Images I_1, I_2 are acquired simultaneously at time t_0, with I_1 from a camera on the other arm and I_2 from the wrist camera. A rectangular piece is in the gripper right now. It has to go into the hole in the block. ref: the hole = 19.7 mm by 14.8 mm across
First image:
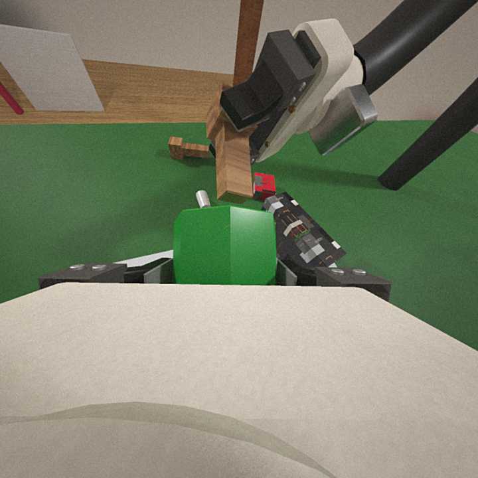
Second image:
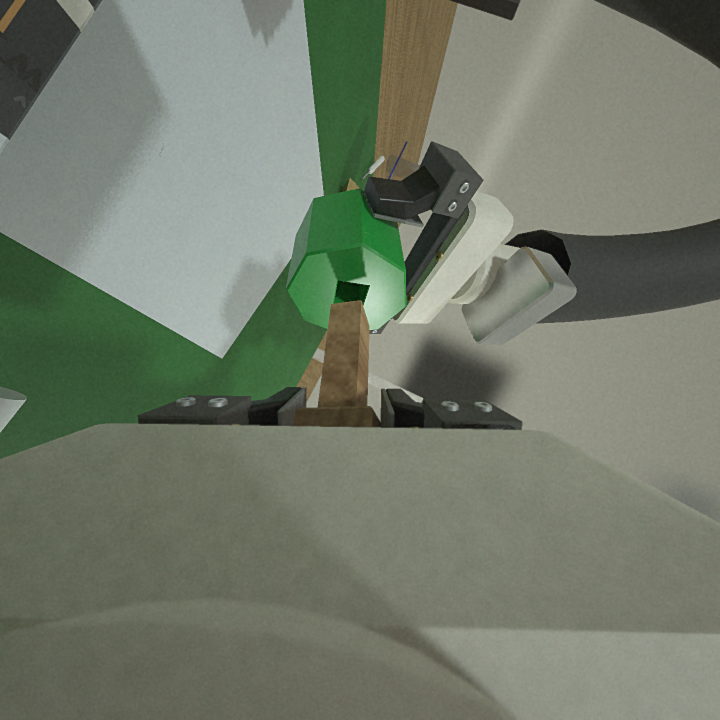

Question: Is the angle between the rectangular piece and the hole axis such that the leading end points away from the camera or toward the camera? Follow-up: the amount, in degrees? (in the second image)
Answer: 1 degree toward

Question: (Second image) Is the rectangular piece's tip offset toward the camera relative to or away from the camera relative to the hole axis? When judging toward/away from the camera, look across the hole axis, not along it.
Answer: toward

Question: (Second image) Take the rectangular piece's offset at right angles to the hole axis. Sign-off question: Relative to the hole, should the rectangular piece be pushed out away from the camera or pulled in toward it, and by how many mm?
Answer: Out away from the camera, 4.6 mm

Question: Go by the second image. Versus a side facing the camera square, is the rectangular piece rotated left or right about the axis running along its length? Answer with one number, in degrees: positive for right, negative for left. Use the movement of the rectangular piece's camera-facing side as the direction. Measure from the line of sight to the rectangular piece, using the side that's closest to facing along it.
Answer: -17

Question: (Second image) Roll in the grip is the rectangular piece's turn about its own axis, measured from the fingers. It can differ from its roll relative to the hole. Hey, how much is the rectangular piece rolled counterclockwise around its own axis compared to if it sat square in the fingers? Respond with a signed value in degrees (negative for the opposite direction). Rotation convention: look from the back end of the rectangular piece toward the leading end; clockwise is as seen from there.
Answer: 13

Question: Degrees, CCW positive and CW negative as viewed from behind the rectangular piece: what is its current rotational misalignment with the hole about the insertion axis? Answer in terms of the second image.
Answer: 25°
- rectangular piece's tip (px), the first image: x=234, y=199
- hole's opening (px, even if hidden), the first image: x=227, y=221
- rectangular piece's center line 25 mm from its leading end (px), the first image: x=233, y=163
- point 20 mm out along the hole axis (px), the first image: x=227, y=189
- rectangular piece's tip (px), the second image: x=351, y=314
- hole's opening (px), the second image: x=349, y=298
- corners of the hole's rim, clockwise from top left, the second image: x=337, y=281, x=368, y=285, x=360, y=313, x=332, y=309
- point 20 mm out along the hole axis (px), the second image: x=349, y=330
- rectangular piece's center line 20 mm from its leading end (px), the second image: x=348, y=352
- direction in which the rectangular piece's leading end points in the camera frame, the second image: [0.04, -0.88, 0.48]
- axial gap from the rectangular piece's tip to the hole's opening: 14.2 mm
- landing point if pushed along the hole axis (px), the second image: x=351, y=291
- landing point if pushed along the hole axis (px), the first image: x=235, y=221

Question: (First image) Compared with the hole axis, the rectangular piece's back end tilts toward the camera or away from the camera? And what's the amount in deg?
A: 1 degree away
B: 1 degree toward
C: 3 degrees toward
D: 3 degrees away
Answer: D
